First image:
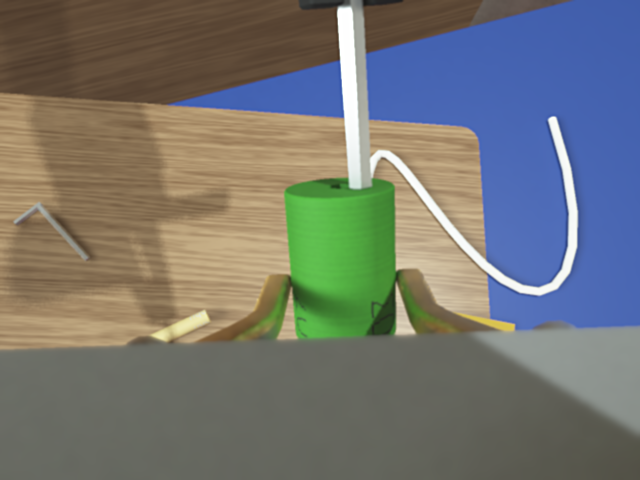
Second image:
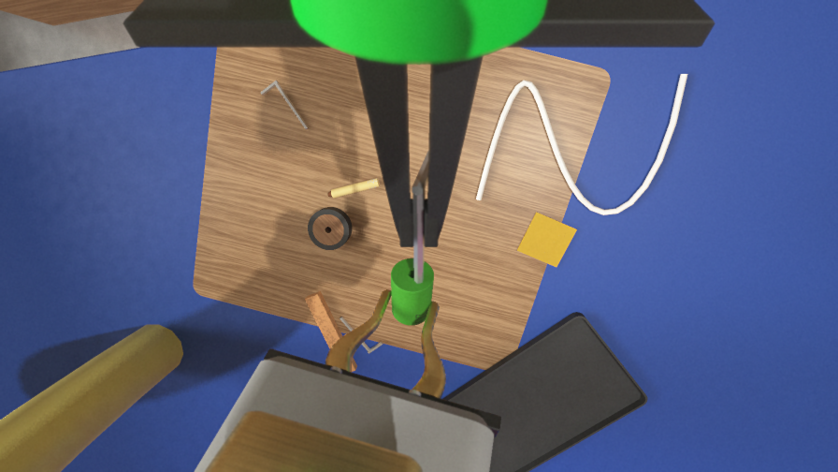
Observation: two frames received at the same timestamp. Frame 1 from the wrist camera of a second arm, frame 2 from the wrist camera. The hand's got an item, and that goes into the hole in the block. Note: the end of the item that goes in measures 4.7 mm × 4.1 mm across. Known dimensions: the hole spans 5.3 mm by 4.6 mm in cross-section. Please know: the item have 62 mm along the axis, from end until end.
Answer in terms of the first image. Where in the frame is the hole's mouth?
(340, 186)
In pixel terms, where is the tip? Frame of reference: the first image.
(360, 187)
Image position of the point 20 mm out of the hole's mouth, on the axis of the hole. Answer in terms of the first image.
(335, 77)
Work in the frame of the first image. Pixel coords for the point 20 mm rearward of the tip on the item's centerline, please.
(354, 74)
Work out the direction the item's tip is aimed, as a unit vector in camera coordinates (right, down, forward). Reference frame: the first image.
[0.09, 0.94, 0.34]
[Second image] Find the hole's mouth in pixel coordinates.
(413, 274)
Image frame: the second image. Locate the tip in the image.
(418, 280)
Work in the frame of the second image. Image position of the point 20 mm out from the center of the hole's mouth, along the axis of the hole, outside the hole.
(414, 247)
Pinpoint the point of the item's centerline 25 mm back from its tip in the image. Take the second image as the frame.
(418, 247)
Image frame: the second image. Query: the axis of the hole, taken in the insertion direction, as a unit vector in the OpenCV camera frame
[-0.04, 0.69, 0.72]
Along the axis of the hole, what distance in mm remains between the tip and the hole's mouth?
0.2 mm
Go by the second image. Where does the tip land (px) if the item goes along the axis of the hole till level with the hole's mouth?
(418, 280)
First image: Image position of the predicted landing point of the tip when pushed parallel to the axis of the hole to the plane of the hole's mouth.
(360, 188)
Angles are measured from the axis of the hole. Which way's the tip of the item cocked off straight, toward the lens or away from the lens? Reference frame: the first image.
Away
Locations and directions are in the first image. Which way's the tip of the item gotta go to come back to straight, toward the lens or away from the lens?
Toward
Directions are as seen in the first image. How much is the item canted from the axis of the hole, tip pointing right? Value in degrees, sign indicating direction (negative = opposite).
+1
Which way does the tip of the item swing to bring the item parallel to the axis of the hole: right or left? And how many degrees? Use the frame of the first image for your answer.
1° left
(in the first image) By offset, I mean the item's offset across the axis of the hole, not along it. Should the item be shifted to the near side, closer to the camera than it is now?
No
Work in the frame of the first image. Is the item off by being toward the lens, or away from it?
Toward the lens, 2.8 mm.
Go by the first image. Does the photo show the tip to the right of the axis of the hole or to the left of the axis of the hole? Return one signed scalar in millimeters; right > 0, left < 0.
+3.9
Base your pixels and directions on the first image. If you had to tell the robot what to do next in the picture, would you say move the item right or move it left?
I'd say move it left.
